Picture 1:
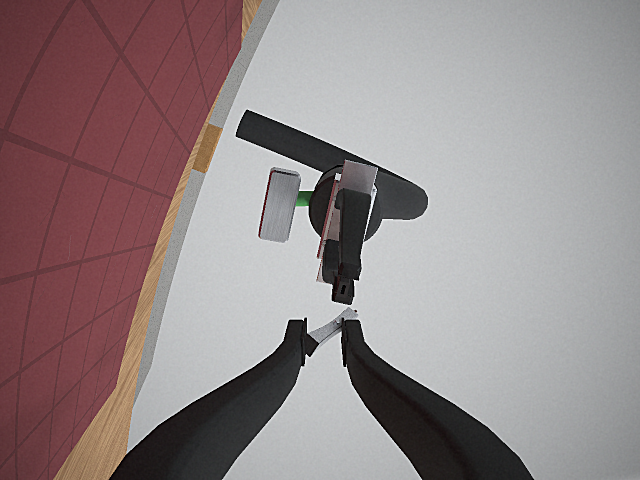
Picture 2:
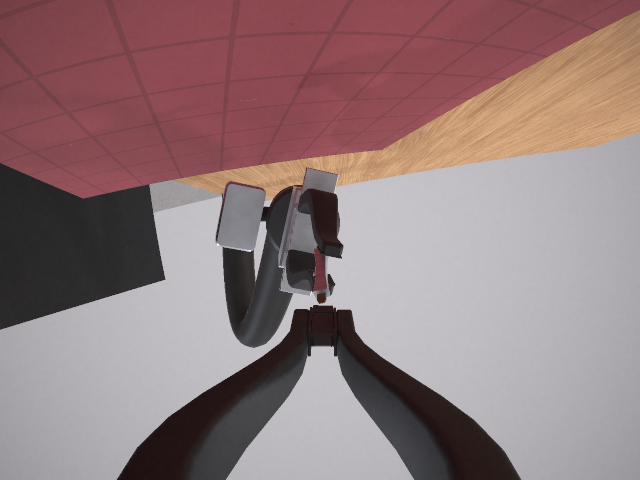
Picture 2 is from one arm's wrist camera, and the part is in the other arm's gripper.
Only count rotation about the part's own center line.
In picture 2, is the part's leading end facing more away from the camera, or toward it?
Toward
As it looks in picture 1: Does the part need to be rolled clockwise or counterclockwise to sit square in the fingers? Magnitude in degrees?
Counterclockwise, 31°
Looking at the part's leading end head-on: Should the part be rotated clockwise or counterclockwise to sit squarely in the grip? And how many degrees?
Clockwise, 31°
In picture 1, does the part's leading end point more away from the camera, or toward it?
Away
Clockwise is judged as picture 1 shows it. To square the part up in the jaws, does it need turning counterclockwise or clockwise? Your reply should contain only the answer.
Counterclockwise
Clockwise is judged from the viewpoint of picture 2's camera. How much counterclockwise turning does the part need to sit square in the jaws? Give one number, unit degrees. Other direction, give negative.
-31
